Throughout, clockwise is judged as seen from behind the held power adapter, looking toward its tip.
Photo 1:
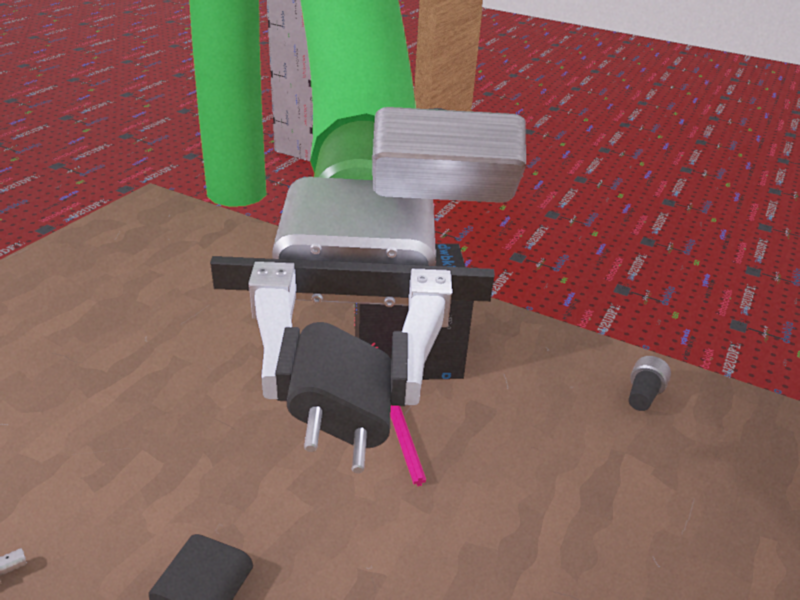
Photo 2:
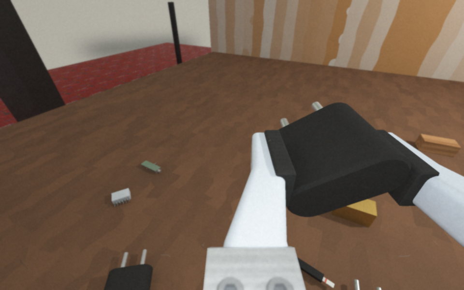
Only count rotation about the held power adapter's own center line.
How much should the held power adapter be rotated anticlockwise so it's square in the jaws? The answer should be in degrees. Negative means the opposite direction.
-31
